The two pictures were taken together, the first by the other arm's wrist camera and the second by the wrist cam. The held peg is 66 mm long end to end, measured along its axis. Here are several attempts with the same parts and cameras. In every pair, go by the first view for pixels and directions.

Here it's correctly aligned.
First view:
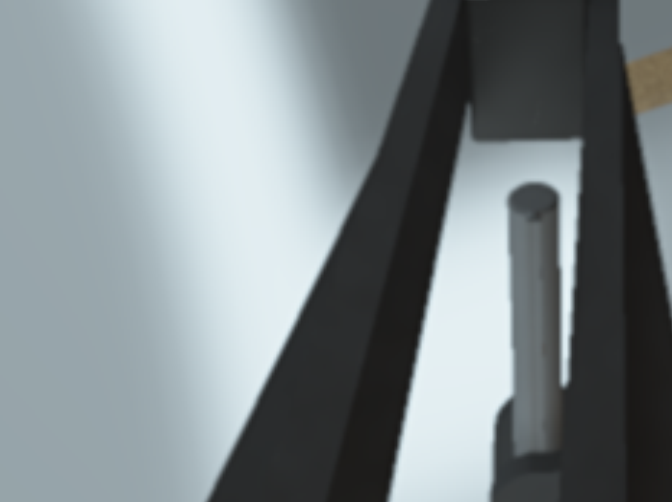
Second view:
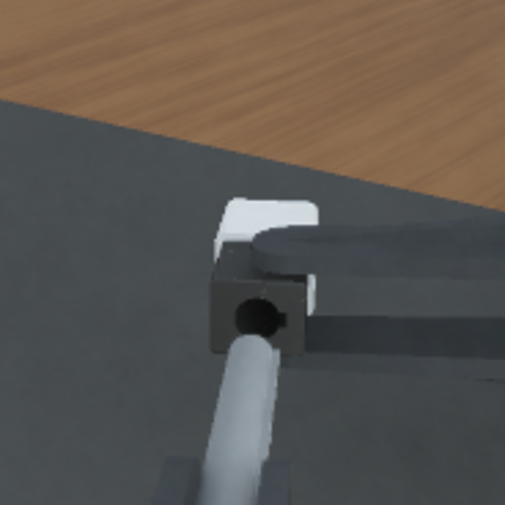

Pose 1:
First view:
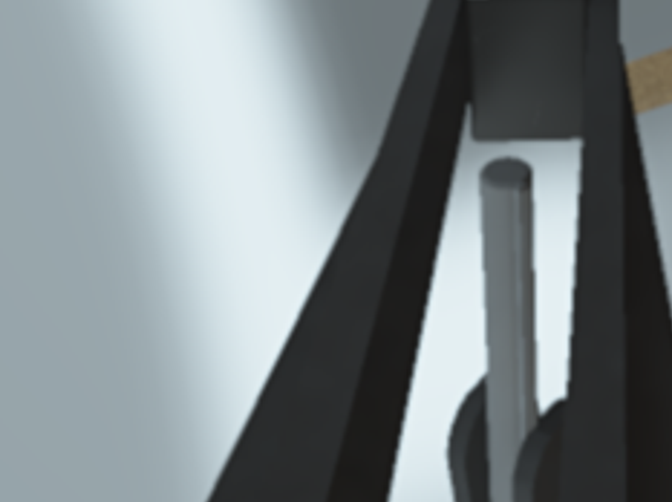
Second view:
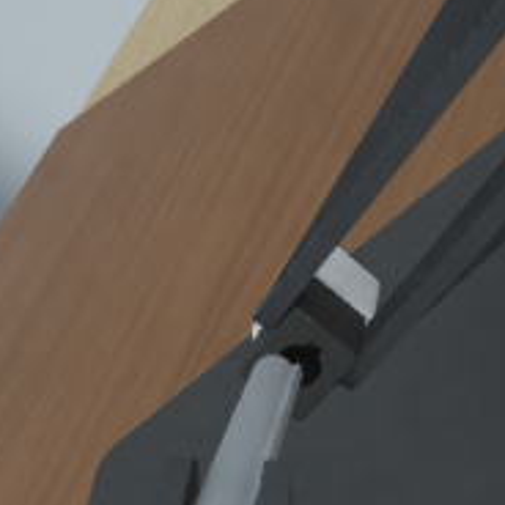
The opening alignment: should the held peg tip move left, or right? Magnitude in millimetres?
right, 4.1 mm

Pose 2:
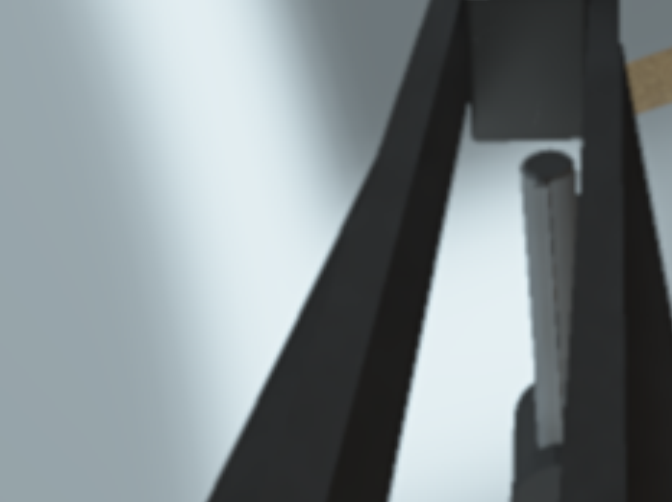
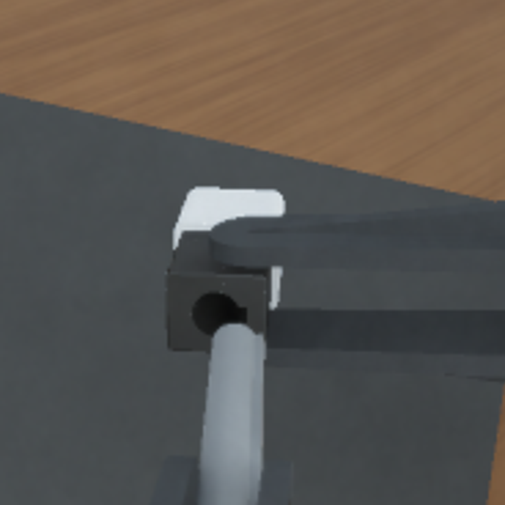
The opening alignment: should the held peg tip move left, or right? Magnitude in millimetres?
left, 2.2 mm

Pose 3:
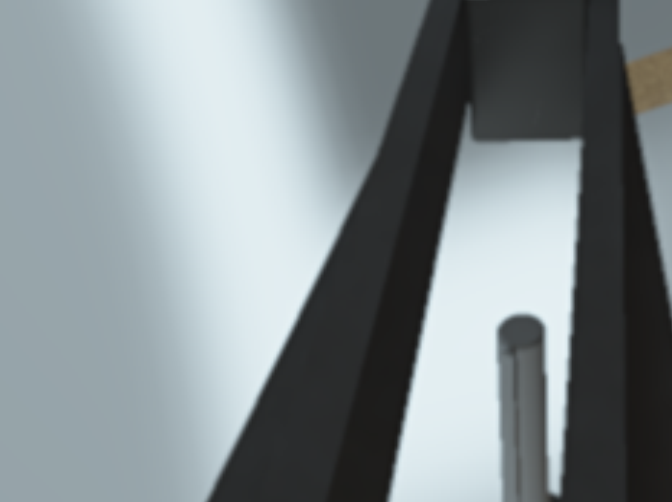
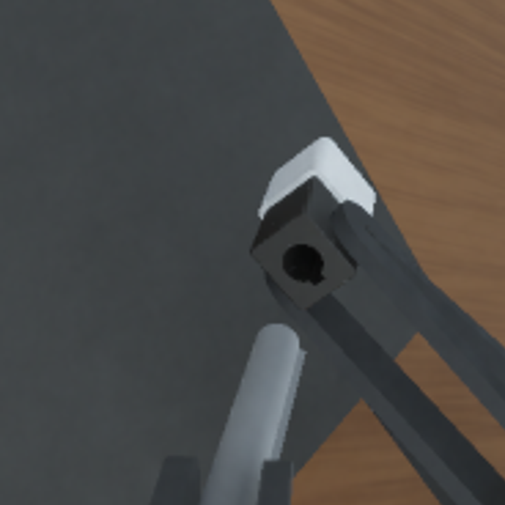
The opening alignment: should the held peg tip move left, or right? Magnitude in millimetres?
right, 2.5 mm

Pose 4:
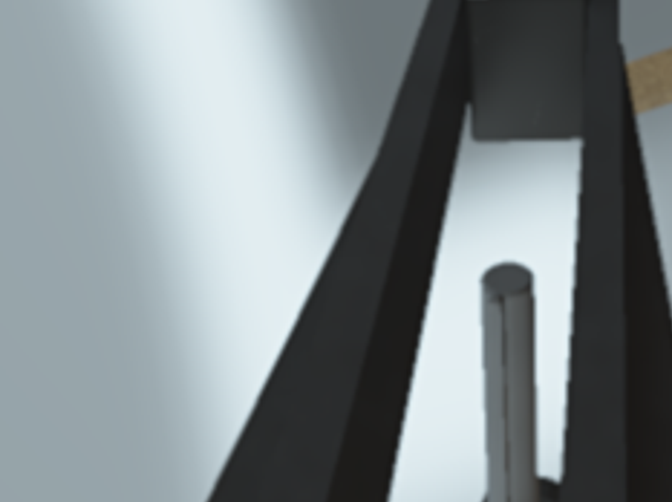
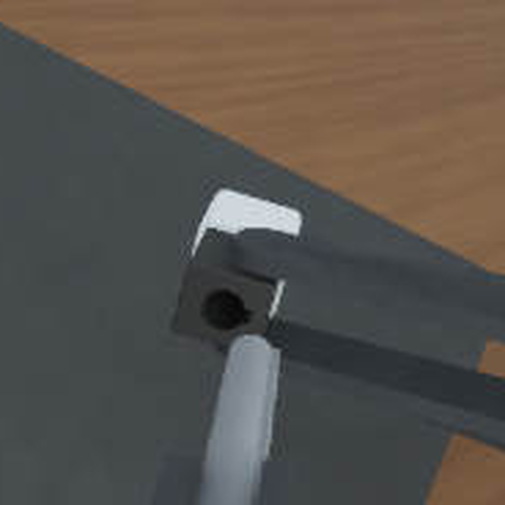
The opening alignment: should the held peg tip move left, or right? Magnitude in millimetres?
right, 4.3 mm
